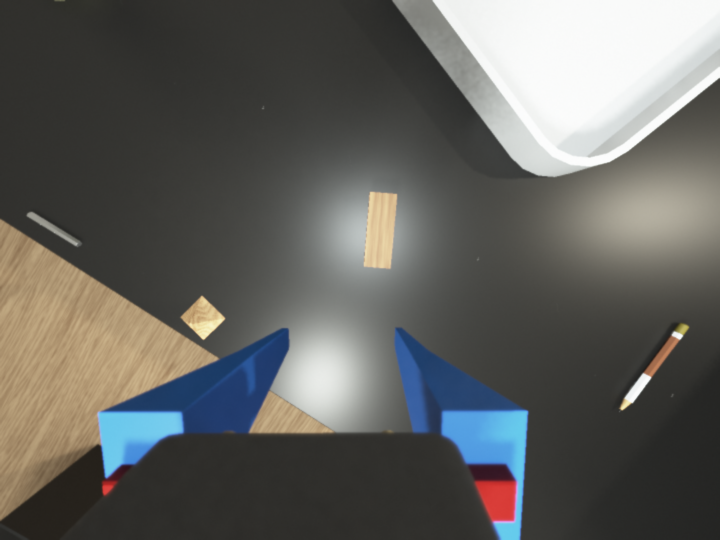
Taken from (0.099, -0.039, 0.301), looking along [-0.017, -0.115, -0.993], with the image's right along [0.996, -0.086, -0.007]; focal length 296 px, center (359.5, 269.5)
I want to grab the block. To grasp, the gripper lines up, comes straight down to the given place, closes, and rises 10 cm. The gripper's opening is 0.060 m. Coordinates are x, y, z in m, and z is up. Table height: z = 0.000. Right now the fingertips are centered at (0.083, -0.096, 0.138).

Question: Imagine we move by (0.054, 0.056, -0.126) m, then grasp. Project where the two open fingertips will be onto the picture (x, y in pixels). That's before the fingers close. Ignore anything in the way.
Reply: (369, 232) and (431, 231)

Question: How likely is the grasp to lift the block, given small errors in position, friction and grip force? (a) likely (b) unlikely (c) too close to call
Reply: b

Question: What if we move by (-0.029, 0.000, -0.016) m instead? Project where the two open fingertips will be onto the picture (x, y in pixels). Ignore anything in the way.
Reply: (249, 332) and (345, 332)

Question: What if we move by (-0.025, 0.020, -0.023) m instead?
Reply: (255, 299) and (349, 298)

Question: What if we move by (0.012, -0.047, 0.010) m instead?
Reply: (316, 423) and (425, 422)

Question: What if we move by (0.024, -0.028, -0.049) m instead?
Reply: (342, 348) and (422, 347)
